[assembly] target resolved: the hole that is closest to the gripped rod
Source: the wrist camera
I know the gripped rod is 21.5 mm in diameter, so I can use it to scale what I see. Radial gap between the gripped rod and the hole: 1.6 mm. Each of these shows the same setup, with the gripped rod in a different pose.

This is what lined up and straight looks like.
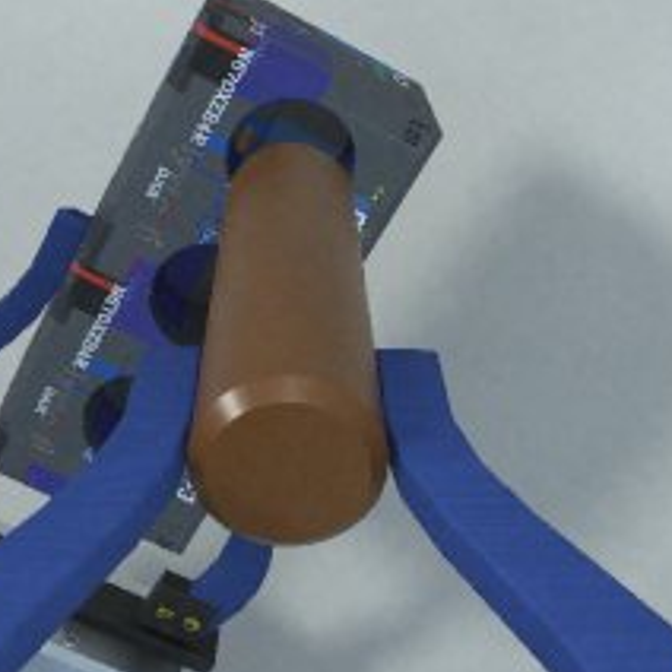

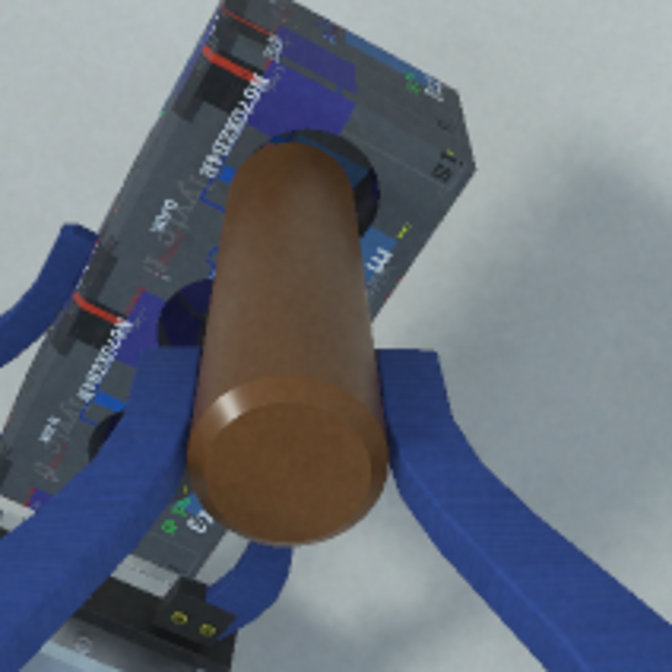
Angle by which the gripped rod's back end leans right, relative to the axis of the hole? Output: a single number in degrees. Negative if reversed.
2

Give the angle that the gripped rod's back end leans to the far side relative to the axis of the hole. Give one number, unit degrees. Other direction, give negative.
-6

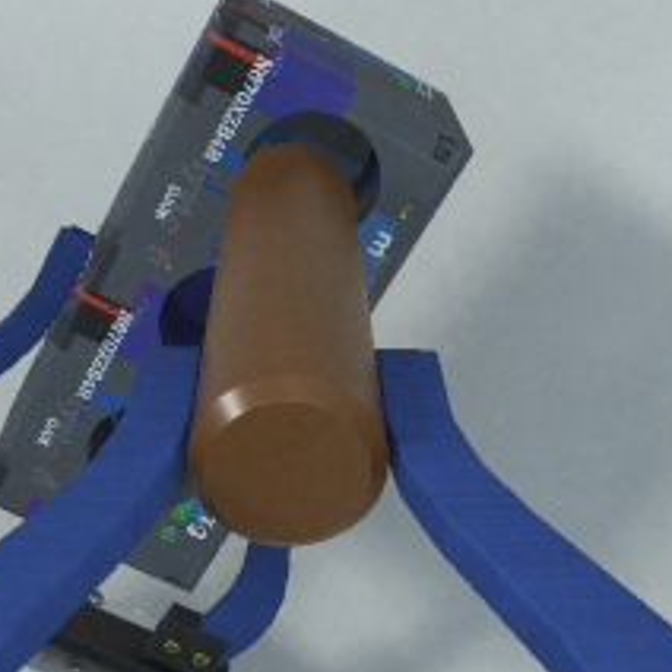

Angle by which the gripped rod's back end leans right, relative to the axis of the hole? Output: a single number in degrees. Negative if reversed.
0

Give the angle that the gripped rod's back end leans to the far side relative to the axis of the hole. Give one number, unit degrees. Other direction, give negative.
0

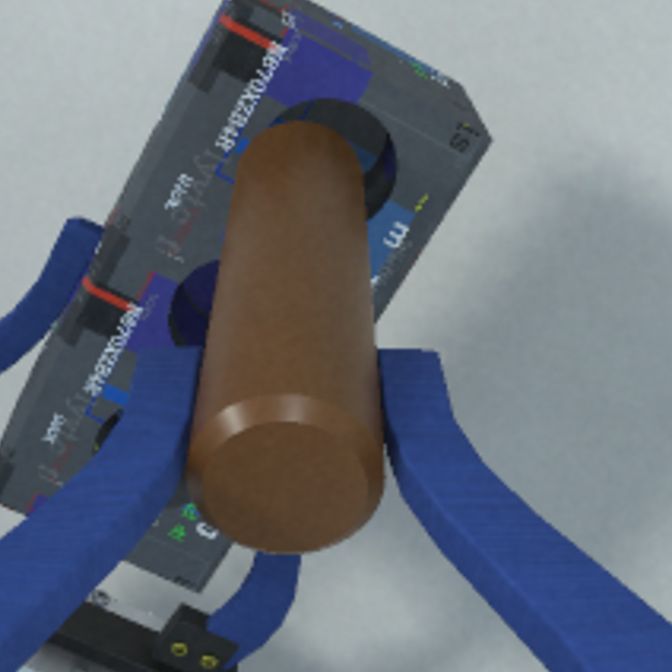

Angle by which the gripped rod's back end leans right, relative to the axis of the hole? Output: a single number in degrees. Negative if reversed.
-1

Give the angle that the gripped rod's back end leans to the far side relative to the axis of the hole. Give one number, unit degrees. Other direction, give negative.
4

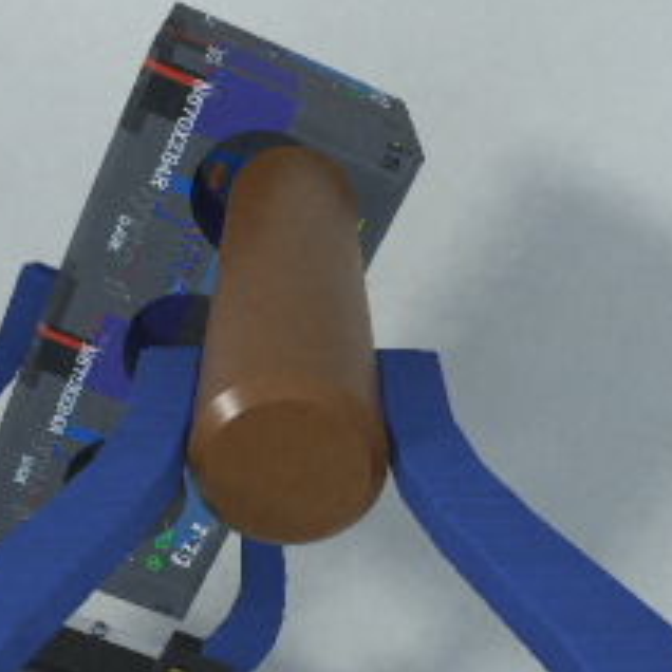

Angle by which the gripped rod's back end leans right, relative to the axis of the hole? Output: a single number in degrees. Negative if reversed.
0

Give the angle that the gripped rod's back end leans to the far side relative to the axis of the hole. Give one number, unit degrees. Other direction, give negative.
0
